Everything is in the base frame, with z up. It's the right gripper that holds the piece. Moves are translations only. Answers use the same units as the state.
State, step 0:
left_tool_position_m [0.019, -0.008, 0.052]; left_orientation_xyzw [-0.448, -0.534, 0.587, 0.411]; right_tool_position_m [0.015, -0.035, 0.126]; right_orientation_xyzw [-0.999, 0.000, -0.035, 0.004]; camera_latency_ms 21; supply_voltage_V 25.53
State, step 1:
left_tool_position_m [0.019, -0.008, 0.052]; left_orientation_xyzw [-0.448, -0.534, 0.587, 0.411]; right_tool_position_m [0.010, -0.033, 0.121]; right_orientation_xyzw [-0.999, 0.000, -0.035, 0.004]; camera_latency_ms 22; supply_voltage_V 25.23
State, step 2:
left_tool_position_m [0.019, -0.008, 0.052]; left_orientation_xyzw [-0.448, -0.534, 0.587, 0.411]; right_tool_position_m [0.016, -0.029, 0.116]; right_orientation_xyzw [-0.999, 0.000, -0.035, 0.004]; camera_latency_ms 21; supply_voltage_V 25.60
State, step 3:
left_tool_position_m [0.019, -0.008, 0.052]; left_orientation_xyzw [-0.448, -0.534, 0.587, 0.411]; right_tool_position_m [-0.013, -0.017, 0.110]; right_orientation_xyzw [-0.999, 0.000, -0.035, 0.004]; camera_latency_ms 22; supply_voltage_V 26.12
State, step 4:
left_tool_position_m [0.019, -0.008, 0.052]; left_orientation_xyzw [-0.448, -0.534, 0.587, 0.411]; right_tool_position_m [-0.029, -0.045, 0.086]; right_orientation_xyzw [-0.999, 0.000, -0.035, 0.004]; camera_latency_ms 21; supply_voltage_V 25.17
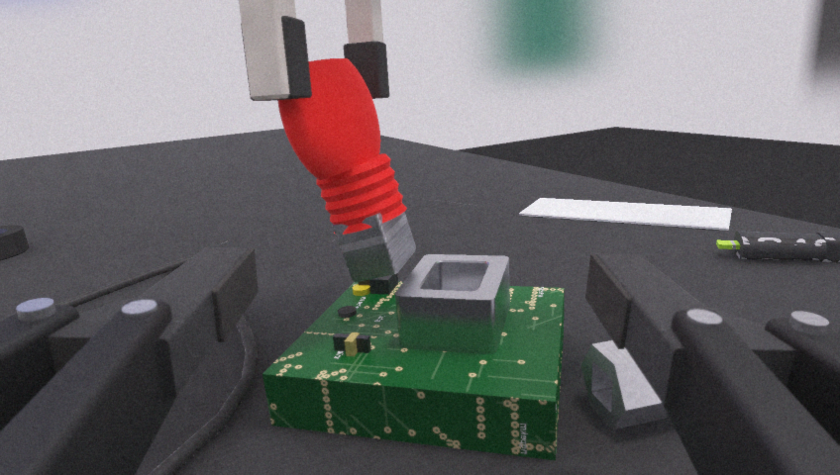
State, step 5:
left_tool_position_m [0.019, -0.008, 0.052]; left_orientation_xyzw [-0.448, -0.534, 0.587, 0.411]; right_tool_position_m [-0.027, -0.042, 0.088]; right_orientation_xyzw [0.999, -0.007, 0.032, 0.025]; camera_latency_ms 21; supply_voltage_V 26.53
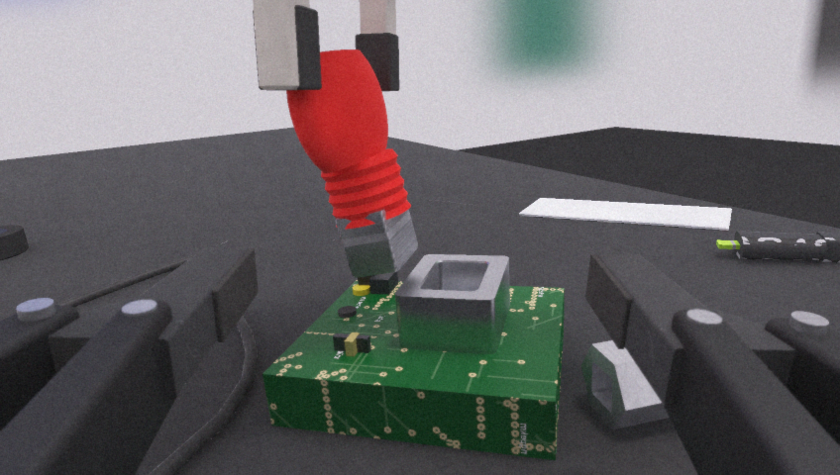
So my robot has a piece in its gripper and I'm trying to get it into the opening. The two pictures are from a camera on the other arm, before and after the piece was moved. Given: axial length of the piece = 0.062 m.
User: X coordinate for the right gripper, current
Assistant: -0.027
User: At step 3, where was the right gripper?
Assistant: [-0.013, -0.017, 0.110]
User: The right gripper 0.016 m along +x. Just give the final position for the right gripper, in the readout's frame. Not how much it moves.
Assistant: [-0.011, -0.042, 0.088]
